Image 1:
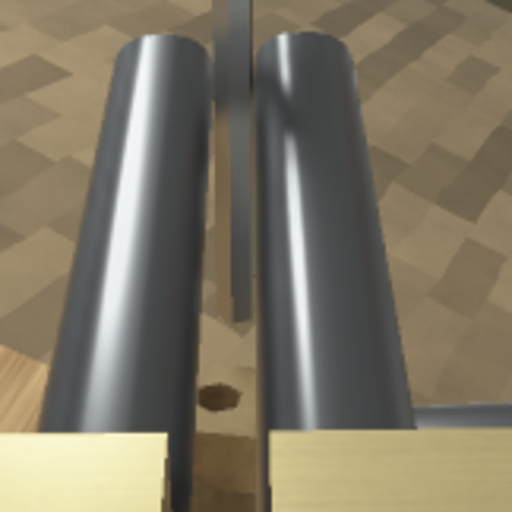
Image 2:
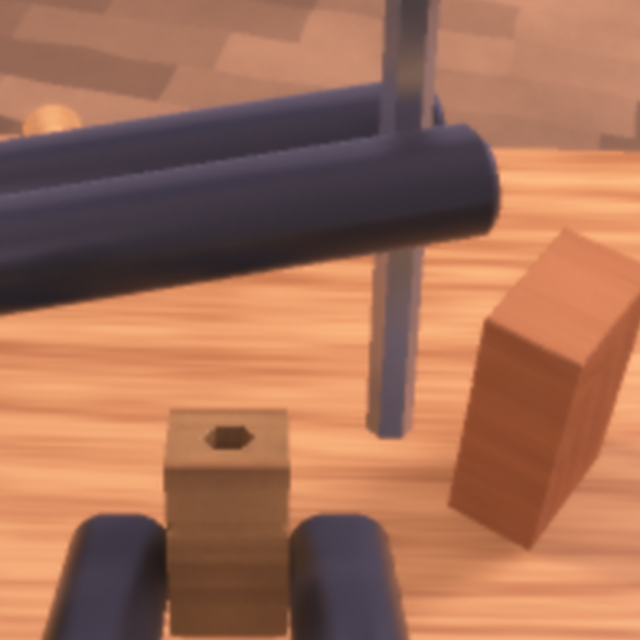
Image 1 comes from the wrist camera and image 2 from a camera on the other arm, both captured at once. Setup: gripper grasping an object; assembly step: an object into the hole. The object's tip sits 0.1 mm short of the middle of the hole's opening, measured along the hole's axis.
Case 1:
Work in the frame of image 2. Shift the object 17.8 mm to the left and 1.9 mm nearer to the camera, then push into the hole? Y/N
Yes. It's already straight, so go ahead.
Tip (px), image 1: (235, 315)
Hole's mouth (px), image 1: (217, 397)
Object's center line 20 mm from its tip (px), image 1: (234, 170)
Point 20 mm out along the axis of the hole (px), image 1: (215, 237)
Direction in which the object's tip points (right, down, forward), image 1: [0.01, 0.96, 0.27]
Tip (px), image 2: (389, 430)
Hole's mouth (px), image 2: (227, 437)
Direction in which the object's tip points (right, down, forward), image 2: [0.00, 0.86, 0.51]
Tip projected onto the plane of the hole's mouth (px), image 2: (388, 432)
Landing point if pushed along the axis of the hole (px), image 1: (235, 316)
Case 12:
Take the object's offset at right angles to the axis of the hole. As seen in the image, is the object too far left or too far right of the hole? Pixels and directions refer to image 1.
Too far right
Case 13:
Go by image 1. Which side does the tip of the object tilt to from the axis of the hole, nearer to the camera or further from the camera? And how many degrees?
0°
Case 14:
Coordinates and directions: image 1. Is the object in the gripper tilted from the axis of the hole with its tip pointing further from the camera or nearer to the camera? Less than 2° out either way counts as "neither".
neither
